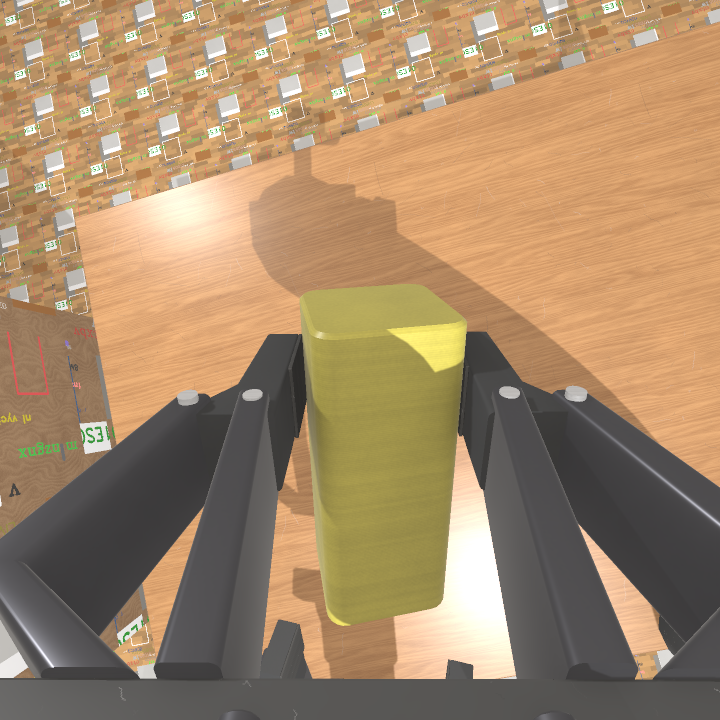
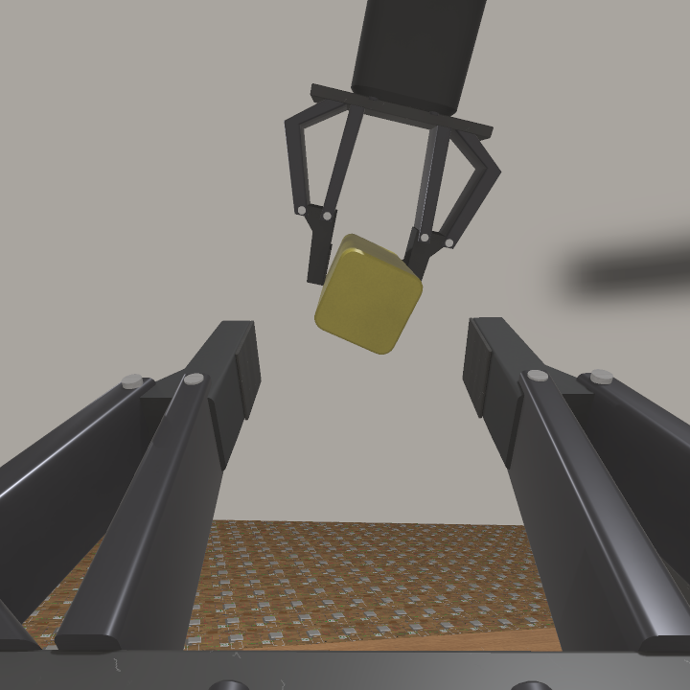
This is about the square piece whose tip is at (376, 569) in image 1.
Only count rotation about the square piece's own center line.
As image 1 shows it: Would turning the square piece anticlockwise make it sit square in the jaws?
No

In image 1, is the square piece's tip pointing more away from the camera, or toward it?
Away

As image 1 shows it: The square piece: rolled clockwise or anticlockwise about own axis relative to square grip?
Anticlockwise
